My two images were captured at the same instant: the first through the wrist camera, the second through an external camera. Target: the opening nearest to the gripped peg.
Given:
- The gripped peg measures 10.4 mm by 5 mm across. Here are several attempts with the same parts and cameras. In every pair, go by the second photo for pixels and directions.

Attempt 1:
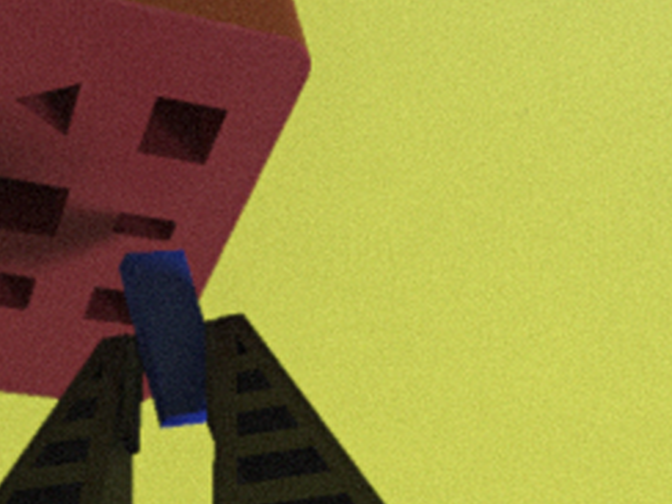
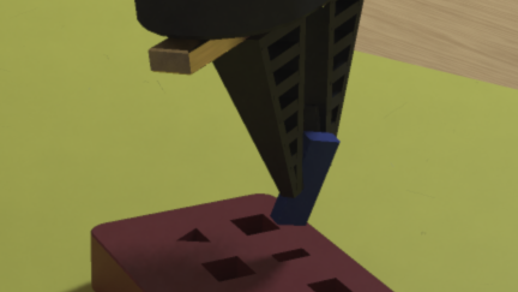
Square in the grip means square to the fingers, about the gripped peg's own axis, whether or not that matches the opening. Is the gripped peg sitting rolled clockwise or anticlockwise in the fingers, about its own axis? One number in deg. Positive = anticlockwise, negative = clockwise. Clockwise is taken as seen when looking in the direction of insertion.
-33.7
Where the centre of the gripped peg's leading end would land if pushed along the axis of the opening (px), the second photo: [286, 251]

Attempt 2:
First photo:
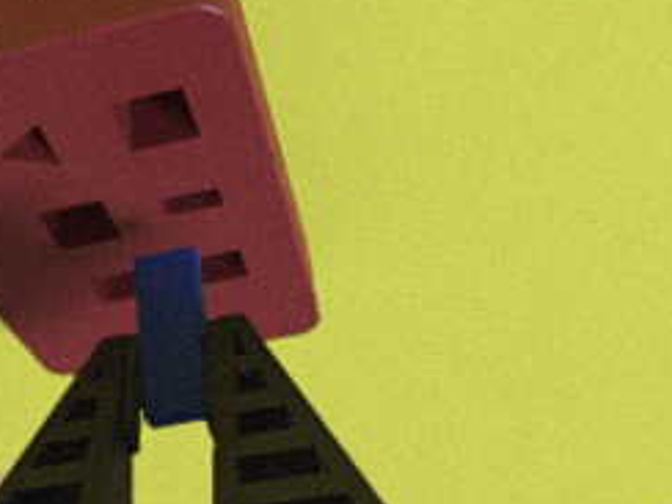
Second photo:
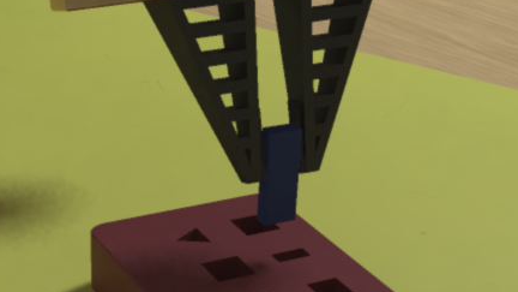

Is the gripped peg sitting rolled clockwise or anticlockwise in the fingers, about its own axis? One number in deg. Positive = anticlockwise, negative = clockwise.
0.0
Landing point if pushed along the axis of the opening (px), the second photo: [274, 256]

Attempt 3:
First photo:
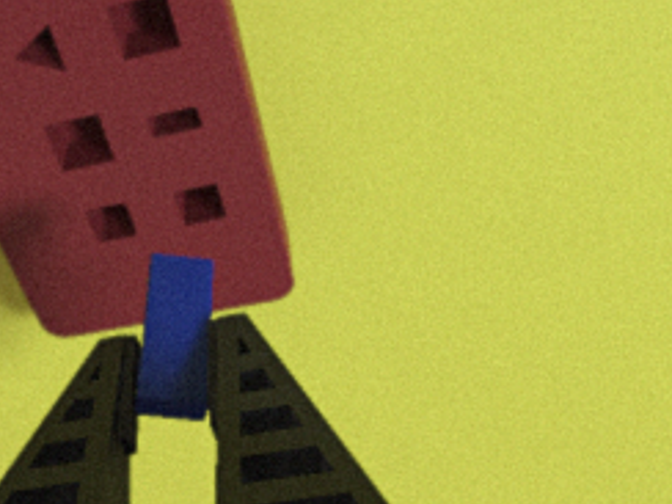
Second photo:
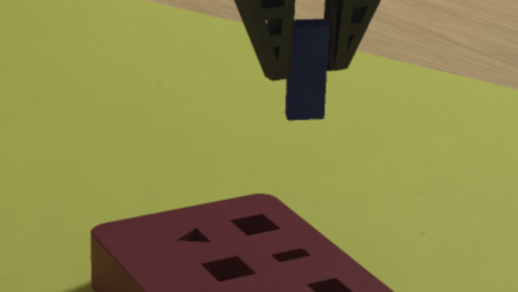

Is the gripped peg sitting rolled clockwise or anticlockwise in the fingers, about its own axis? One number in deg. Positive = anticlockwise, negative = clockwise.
-21.4
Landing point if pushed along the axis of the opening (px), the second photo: [297, 255]

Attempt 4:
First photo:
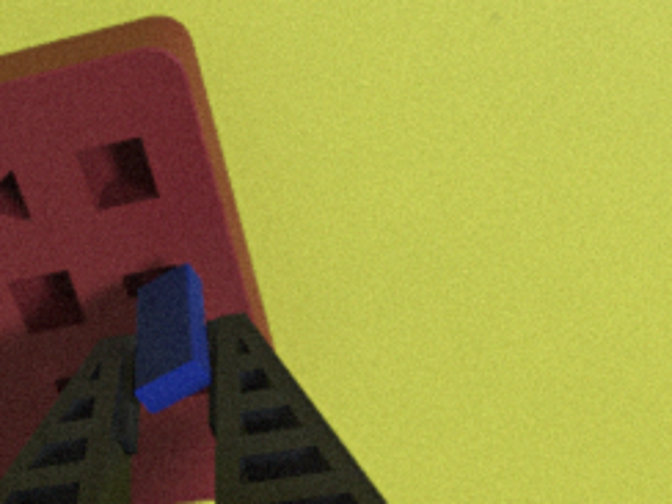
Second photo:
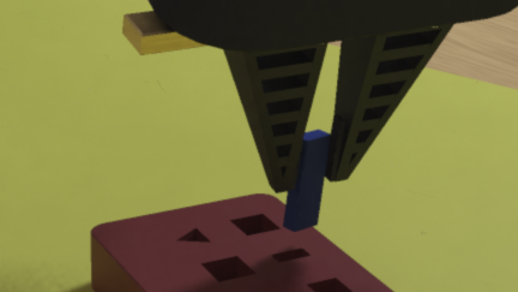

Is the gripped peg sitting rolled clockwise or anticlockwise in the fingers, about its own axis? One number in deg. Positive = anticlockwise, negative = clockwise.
17.4
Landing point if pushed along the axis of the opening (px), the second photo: [299, 248]
